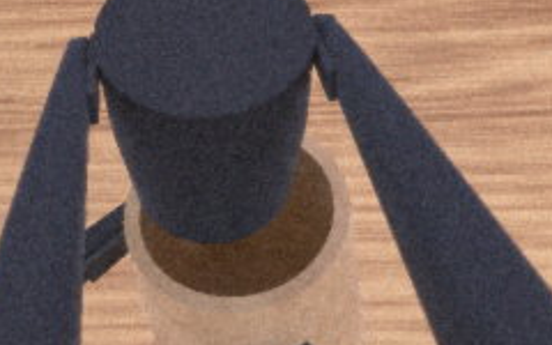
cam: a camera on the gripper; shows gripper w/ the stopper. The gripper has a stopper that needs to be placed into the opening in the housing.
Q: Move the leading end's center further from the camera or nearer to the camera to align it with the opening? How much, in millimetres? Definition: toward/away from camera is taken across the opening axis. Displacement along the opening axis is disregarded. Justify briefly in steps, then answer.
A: Leading end at [212, 176], opening at [235, 208]
Gap along the axis ≈ 1.4 mm
Pushed straight in, it lands at [213, 182]
Its miss has a component of 29.9 px further from the camera
Scale that way ≈ 5.35 px/mm
Offset = 29.9 / 5.35 = 5.6 mm
Answer: nearer, 5.6 mm
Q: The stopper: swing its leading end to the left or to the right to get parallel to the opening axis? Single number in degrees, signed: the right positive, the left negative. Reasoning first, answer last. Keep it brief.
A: Leading end at [212, 176]
30 mm back along its center line: [204, 42]
If it were straight, that would be at [184, 43]
The difference has a component of 19.4 px to the right
At about 6.98 px/mm, that's 19.4 / 6.98 = 2.8 mm
Its back end leans asin(2.8 / 30) = 5° that way, so its leading end points to the left
Answer: 5
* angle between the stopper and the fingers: 66°
